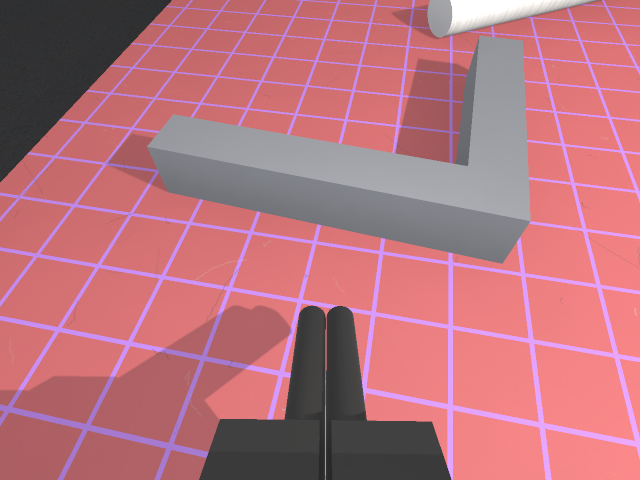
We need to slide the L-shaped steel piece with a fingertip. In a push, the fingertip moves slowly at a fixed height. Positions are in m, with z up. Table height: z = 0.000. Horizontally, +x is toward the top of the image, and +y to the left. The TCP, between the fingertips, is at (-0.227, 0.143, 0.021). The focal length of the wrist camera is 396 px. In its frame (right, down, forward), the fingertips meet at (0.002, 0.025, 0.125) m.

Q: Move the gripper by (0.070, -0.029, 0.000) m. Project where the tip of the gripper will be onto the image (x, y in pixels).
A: (394, 165)

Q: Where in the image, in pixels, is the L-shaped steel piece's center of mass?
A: (401, 155)

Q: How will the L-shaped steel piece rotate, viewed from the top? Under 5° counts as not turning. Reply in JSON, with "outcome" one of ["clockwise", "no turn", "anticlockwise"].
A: {"outcome": "no turn"}
